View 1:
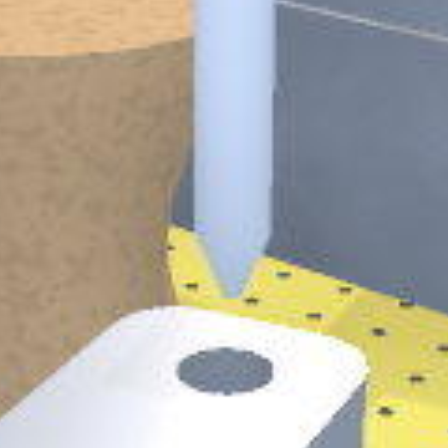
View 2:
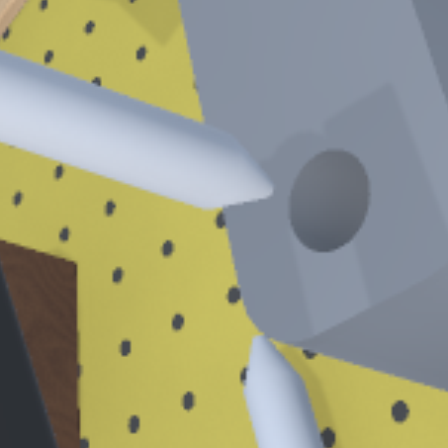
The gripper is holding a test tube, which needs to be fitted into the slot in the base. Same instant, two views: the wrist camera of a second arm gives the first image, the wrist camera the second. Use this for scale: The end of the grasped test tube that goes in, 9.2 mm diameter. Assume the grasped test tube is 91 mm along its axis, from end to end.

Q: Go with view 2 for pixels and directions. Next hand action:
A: It's lined up and straight, so guide it straight in.
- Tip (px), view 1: (232, 295)
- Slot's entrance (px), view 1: (225, 370)
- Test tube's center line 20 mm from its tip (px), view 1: (233, 142)
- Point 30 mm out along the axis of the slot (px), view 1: (227, 146)
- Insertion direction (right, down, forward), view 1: [-0.02, 0.87, 0.50]
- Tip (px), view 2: (266, 188)
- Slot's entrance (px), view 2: (328, 200)
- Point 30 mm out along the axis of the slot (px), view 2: (134, 132)
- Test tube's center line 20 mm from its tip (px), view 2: (133, 142)
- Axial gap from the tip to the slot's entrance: 10 mm
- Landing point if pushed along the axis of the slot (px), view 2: (329, 209)
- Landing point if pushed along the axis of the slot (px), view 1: (231, 367)
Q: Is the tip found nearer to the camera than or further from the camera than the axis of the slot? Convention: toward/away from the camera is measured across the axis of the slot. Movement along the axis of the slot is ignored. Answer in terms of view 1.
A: Further
